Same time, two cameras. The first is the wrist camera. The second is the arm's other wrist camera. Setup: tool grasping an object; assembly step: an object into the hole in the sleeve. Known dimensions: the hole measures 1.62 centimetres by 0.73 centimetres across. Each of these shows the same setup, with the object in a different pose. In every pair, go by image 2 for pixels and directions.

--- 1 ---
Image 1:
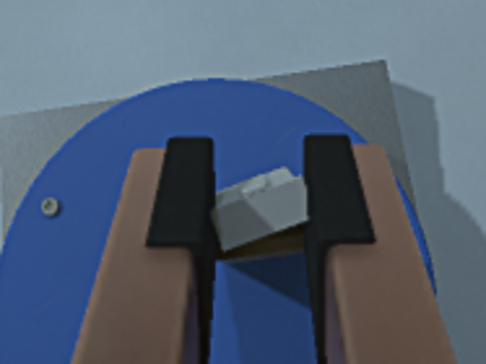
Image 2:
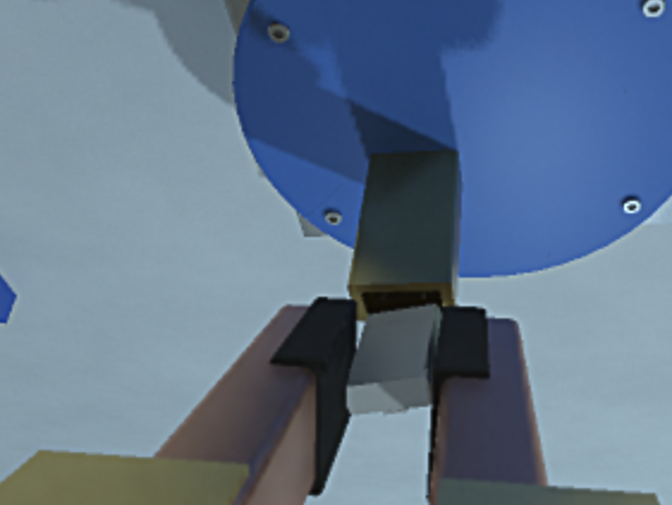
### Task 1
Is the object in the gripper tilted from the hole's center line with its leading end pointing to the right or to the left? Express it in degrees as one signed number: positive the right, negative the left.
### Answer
5.4
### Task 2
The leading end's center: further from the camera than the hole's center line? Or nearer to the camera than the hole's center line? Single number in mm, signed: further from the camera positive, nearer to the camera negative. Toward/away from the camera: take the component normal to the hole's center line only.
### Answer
5
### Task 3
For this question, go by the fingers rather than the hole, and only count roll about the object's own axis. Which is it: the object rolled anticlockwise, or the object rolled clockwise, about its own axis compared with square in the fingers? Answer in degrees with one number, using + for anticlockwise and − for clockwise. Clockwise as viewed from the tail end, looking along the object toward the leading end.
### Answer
18.2
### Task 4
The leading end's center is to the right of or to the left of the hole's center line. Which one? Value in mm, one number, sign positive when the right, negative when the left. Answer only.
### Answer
1
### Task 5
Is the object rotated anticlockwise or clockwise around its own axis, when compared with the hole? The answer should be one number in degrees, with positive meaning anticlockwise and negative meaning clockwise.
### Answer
11.3
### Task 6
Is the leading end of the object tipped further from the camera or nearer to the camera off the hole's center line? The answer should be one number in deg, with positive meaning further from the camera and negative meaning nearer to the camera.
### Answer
12.9
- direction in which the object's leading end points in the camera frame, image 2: [0.12, -0.56, 0.82]
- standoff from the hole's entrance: 1 mm

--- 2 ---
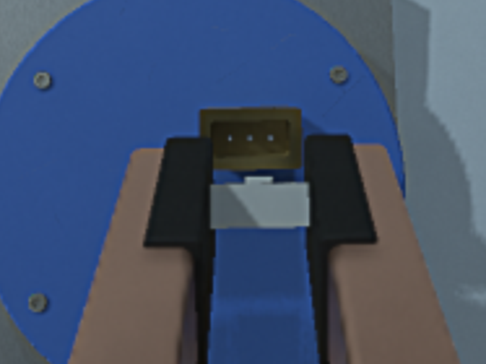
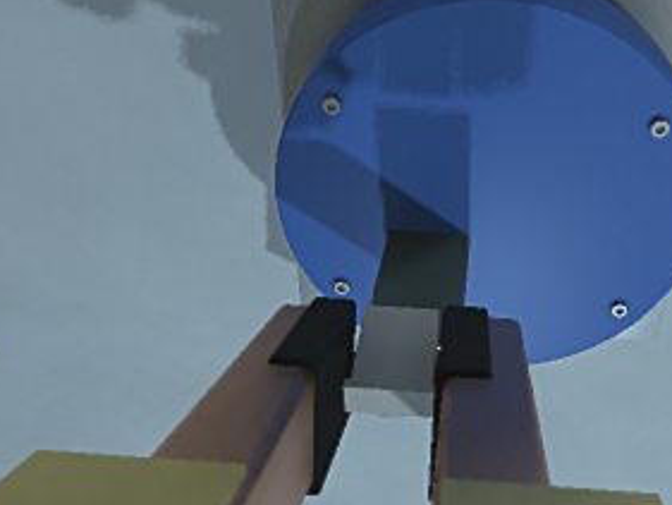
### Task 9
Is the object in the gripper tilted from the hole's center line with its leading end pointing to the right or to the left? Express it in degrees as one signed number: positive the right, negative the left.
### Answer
-2.1
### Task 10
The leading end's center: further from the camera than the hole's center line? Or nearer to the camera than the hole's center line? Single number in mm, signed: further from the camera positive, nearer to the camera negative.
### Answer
-12
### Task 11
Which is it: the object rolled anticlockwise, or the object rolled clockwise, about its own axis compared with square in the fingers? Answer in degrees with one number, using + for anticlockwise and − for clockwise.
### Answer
0.0
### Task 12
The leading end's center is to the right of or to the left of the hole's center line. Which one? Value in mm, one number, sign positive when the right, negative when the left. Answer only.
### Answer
-3
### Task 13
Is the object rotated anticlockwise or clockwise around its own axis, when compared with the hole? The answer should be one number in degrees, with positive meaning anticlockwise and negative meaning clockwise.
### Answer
0.0
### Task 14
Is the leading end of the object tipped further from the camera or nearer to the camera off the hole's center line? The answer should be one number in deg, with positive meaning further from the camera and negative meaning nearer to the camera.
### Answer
-4.3
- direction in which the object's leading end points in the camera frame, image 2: [0.06, -0.65, 0.76]
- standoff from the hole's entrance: 1 mm

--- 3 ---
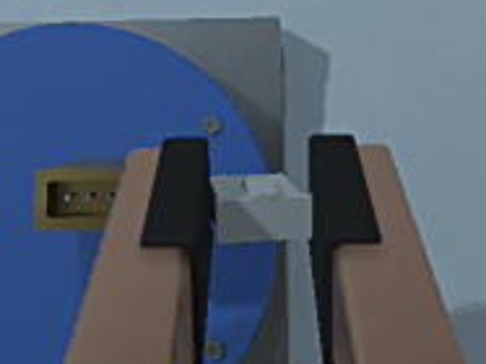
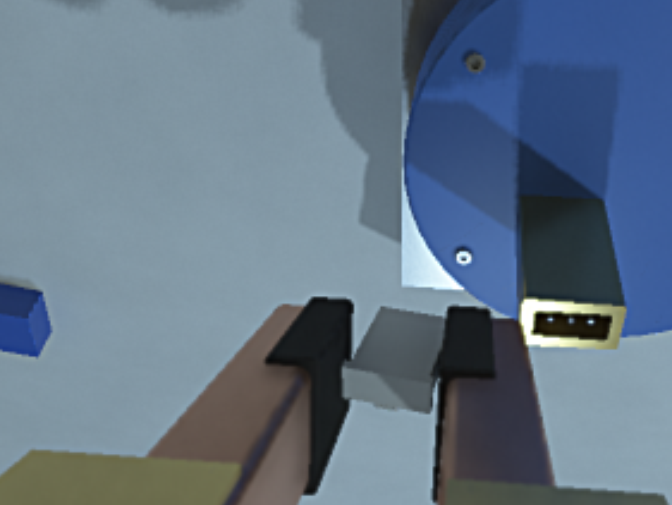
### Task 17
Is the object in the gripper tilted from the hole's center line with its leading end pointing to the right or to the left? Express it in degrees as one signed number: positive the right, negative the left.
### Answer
9.1
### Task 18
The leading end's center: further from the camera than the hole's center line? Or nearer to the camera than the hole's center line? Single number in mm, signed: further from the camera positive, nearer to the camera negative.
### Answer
-1
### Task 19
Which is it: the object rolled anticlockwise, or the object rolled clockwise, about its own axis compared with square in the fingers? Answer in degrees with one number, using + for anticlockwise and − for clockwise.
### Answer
-0.6
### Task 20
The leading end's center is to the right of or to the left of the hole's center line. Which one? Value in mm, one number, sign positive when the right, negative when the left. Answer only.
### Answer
-32
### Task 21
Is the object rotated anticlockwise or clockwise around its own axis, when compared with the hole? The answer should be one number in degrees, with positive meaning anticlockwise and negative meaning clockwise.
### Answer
0.0
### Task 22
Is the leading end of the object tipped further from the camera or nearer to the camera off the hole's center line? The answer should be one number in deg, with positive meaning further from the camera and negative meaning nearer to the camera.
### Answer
8.1
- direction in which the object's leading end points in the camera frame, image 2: [0.22, -0.48, 0.85]
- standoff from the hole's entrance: 2 mm

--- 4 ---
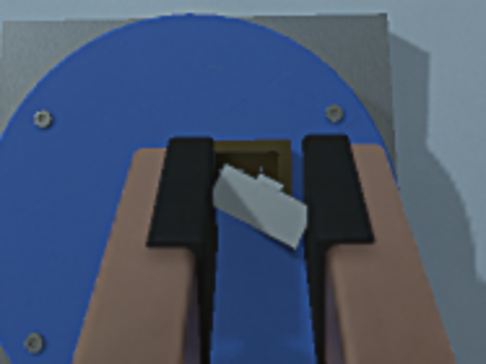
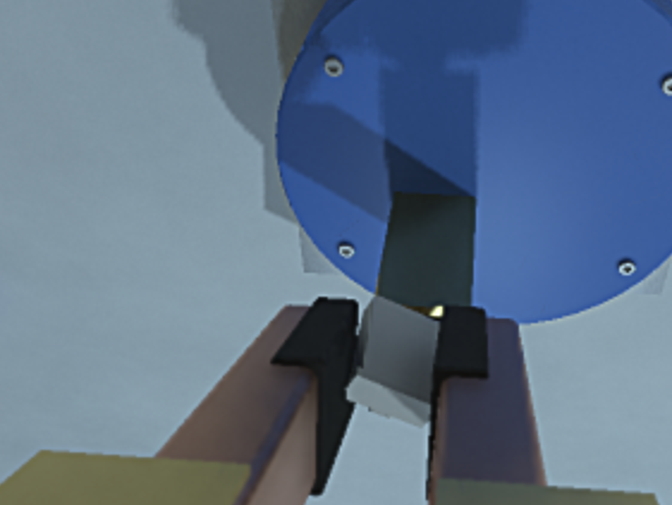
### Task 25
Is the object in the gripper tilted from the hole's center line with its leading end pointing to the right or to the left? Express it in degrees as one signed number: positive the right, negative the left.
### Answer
0.0
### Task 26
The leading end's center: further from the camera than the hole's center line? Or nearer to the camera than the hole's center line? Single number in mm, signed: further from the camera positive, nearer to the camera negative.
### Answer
-6
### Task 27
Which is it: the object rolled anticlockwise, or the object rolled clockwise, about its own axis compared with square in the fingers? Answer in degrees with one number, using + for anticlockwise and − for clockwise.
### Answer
-27.4
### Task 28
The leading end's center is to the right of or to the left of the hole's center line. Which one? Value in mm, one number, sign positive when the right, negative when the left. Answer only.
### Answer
-4
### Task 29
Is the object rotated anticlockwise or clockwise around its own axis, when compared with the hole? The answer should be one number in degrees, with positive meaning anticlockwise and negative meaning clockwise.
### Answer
-27.4
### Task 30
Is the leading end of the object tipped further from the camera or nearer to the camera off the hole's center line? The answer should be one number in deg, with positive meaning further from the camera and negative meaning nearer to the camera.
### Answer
0.0
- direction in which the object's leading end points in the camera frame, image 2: [0.06, -0.65, 0.76]
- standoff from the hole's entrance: 4 mm
